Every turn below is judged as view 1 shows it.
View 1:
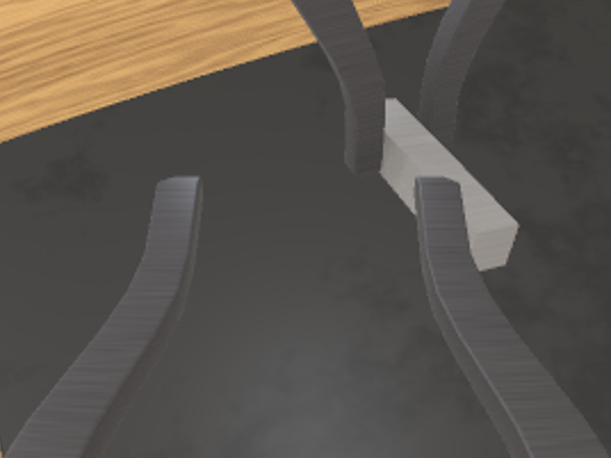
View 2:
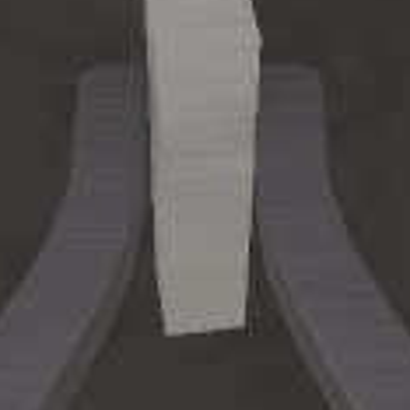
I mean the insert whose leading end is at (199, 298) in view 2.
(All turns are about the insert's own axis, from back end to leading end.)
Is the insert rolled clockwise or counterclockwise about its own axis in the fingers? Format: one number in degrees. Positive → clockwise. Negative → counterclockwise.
8.5
